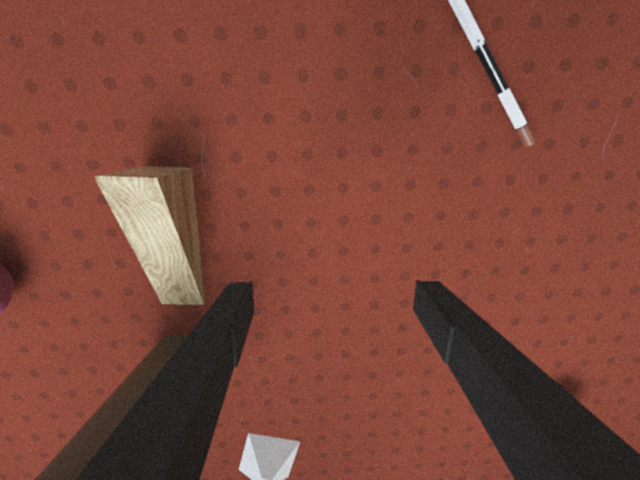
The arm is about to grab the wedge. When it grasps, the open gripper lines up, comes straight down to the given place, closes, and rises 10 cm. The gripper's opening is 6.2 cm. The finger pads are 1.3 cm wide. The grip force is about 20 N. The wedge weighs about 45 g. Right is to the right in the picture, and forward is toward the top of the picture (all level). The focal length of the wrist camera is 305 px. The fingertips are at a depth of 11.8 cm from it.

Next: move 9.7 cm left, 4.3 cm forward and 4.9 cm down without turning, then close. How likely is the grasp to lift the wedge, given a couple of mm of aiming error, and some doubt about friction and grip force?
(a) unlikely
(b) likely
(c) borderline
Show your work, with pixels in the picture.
Open fingertips: (58, 169) and (190, 169)
Their height above the table: 4.9 cm
Way in: clear.
Between the pads: nothing. They close 0.2 cm short of it.
Answer: a
